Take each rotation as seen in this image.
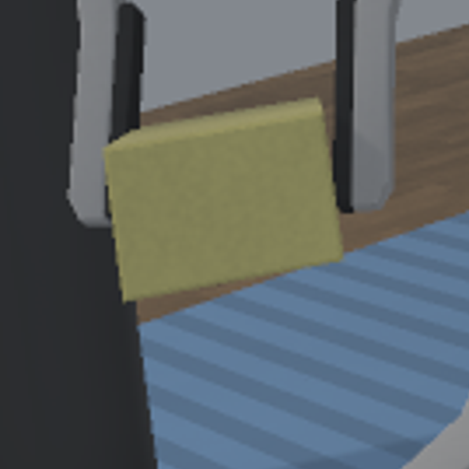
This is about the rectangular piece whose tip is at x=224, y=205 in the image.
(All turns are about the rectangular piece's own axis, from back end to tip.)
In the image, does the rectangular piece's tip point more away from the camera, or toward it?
toward
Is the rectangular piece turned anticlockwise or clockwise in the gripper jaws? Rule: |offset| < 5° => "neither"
anticlockwise
